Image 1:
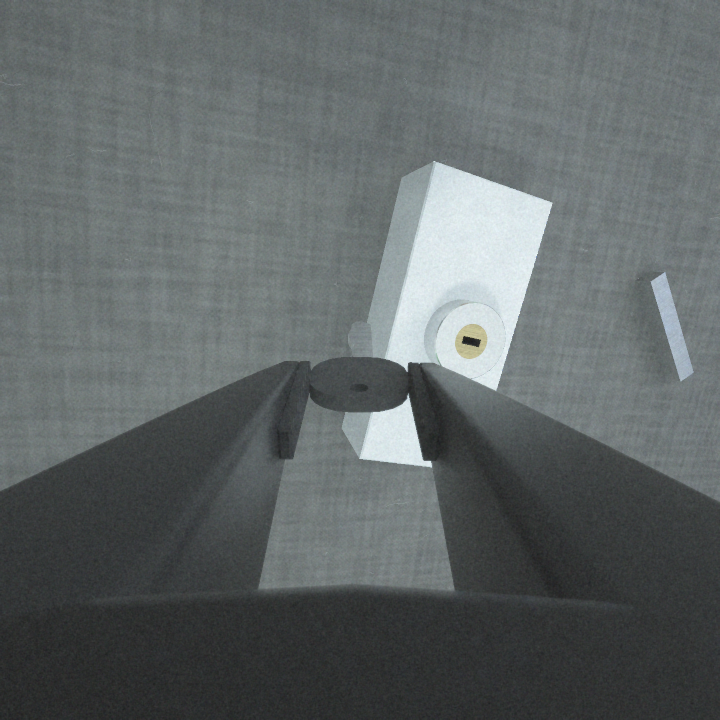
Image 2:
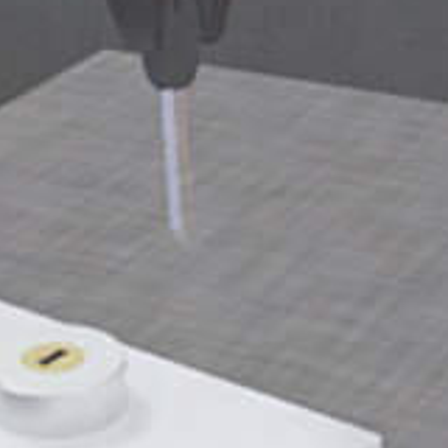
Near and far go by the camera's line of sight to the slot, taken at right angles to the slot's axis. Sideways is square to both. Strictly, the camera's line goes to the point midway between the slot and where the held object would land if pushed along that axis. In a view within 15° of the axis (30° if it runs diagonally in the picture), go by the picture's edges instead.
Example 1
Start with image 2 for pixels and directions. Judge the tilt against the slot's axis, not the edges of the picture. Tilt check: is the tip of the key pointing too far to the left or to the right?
right

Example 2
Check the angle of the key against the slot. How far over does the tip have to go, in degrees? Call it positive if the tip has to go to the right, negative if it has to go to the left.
-2°

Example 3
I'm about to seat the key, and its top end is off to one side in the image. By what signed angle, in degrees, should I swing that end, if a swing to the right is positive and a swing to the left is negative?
2°

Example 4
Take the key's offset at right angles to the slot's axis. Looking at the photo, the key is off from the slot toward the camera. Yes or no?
No

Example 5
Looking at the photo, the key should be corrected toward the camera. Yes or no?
Yes

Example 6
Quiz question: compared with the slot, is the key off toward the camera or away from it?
Away from it

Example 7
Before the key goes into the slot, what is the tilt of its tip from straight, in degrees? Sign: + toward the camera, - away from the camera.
+17°

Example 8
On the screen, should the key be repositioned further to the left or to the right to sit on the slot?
It should be repositioned further to the left.

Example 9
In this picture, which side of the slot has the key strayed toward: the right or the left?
It has strayed toward the right.

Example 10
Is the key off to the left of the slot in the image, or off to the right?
It's off to the right.
